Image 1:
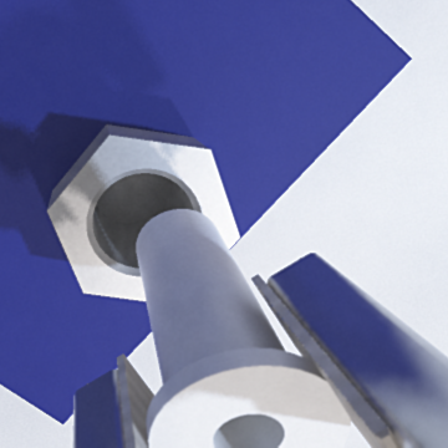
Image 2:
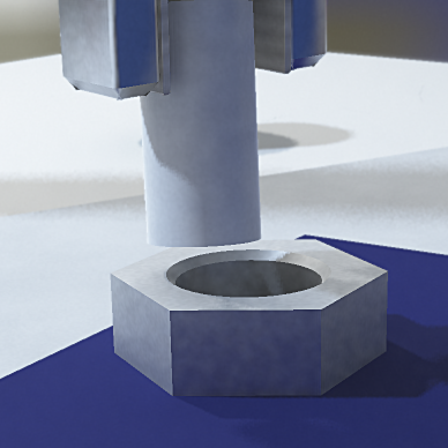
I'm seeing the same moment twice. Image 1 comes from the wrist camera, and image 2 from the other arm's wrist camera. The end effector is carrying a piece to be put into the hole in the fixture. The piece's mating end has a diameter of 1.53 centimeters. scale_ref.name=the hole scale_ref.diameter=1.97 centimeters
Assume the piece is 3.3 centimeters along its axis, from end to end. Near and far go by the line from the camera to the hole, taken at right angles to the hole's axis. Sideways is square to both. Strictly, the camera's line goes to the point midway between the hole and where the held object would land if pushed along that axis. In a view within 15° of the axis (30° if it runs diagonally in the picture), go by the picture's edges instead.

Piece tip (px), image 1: (178, 245)
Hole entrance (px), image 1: (144, 224)
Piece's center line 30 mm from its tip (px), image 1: (237, 407)
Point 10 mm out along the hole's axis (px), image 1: (152, 249)
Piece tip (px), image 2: (204, 240)
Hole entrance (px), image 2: (248, 272)
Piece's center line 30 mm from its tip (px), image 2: (194, 9)
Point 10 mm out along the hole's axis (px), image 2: (247, 199)
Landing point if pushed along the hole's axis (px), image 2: (205, 269)
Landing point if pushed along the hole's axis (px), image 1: (173, 235)

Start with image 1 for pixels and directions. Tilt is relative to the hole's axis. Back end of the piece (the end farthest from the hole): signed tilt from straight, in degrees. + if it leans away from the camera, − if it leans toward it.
8°

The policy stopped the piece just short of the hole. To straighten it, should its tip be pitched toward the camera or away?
Its tip should be pitched away from the camera.

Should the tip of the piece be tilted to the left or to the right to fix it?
The tip should be tilted to the left.

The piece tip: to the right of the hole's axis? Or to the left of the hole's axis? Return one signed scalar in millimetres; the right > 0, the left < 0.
4.2

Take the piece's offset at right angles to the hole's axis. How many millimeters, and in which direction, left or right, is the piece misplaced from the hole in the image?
4.2 mm, right

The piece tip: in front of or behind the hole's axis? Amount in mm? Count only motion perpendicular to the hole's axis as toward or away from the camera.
Behind, 4.3 mm

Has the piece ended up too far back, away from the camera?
Yes

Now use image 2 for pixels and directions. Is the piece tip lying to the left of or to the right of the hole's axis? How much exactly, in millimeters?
Left, 5.8 mm

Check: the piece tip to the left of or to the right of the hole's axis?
Left

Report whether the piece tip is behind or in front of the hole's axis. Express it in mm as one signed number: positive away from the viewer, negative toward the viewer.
1.7

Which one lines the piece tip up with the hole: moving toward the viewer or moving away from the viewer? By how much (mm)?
Toward, 1.7 mm
